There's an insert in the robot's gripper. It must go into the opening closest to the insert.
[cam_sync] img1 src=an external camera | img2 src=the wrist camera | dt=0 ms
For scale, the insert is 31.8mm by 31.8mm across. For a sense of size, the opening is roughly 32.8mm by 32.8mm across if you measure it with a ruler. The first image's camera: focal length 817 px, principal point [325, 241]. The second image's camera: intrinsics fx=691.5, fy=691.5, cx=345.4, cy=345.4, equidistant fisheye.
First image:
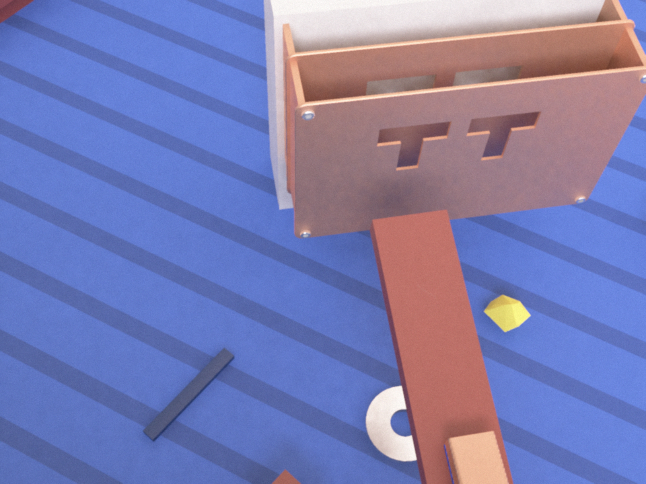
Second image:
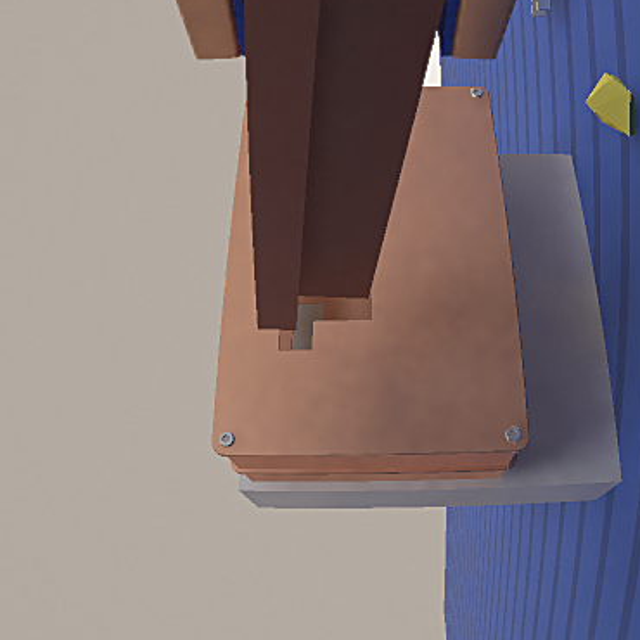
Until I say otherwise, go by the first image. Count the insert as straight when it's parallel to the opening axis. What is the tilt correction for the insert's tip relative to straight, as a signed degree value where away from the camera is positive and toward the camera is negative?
+9°

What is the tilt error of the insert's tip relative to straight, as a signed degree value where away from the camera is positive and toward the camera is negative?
-9°

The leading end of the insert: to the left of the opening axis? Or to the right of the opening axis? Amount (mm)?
Left, 12.2 mm

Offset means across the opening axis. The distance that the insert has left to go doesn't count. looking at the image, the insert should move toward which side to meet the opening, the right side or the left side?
the right side
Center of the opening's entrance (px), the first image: [411, 148]
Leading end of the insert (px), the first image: [404, 229]
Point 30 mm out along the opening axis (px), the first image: [426, 201]
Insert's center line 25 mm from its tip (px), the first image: [416, 283]
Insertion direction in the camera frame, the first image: [-0.17, -0.85, 0.50]
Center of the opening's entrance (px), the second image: [325, 307]
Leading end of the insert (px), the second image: [314, 282]
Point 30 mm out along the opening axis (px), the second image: [315, 265]
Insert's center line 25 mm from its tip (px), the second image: [319, 236]
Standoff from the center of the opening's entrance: 41.7 mm
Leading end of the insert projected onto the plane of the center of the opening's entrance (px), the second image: [328, 338]
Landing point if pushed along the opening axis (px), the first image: [384, 152]
